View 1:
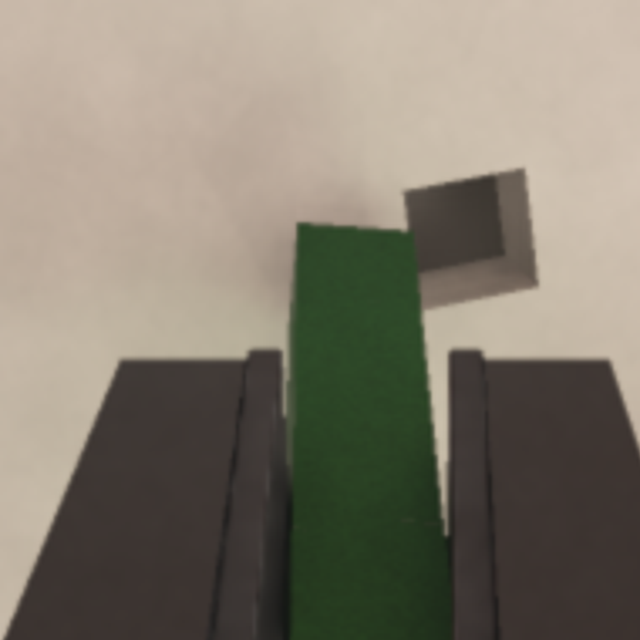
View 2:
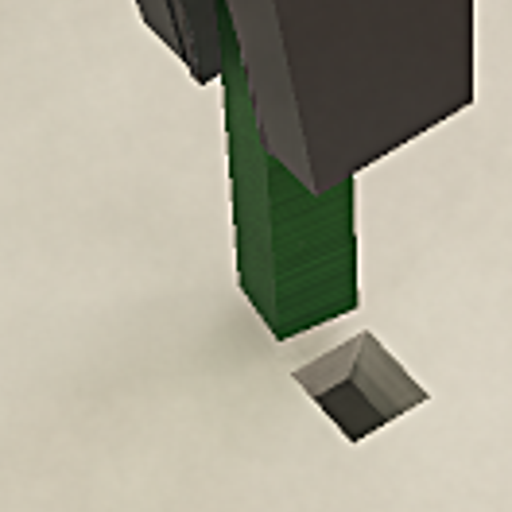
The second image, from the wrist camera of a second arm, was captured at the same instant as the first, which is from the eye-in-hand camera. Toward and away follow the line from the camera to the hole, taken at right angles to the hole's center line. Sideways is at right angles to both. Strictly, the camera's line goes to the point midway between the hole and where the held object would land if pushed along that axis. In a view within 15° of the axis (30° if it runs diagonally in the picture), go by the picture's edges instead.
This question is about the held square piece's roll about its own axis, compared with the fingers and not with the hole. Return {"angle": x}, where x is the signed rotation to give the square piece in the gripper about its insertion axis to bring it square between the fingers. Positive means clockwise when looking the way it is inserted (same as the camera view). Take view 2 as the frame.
{"angle": -6}
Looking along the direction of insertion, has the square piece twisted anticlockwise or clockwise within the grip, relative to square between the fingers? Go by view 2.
clockwise
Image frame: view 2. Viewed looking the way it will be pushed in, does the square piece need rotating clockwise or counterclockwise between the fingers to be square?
counterclockwise
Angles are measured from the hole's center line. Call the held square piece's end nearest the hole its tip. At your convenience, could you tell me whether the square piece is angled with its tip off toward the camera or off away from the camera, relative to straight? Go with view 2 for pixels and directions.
Toward
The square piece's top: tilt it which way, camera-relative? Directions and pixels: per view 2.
Toward the camera.
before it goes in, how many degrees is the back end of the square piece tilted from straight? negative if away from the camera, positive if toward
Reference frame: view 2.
-3°
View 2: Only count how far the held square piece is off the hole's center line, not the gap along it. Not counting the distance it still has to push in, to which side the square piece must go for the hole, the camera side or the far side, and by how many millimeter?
To the camera side, 4.9 mm.
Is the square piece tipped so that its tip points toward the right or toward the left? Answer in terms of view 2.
Its tip points toward the right.
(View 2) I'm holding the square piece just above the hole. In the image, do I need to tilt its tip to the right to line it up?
No
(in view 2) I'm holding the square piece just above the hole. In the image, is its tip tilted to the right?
Yes
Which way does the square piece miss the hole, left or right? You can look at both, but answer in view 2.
left
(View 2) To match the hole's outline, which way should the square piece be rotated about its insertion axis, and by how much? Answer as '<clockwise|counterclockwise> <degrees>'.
counterclockwise 12
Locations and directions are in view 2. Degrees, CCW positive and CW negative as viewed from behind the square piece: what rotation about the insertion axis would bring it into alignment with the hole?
12°
